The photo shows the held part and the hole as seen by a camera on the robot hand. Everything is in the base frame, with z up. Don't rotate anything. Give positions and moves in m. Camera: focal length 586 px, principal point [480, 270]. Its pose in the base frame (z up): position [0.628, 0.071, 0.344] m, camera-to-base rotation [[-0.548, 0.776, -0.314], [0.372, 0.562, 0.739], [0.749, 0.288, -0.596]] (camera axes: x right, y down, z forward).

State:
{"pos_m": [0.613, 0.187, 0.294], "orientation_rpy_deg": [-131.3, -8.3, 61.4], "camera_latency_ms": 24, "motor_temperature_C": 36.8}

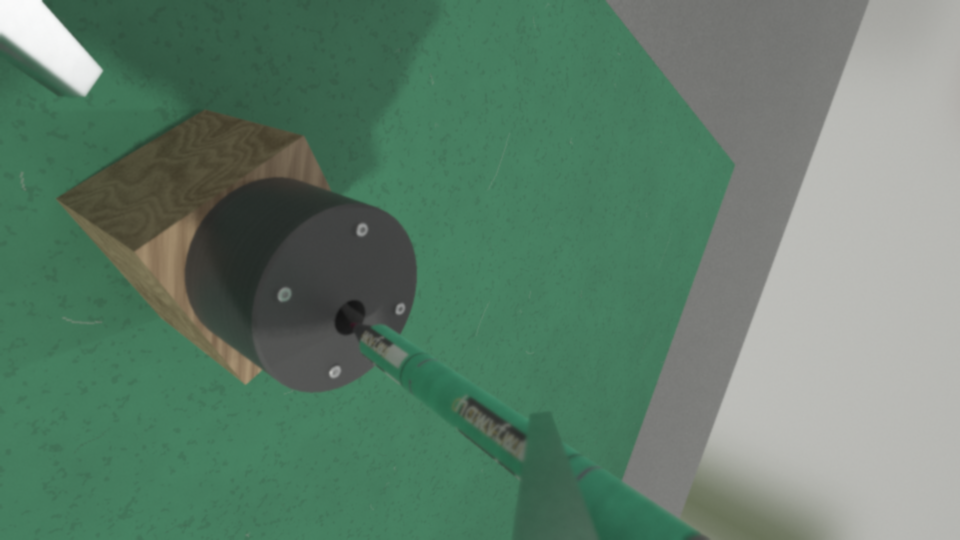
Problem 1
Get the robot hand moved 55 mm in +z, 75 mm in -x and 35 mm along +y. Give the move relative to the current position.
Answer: [-0.075, 0.035, 0.055]
